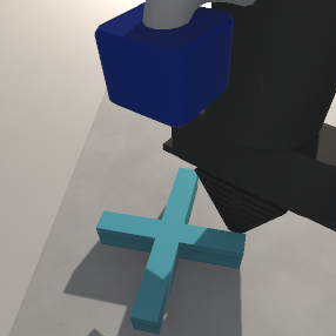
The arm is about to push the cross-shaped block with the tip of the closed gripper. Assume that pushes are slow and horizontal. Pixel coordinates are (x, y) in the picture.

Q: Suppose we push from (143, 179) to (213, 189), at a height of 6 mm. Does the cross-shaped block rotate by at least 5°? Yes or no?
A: Yes
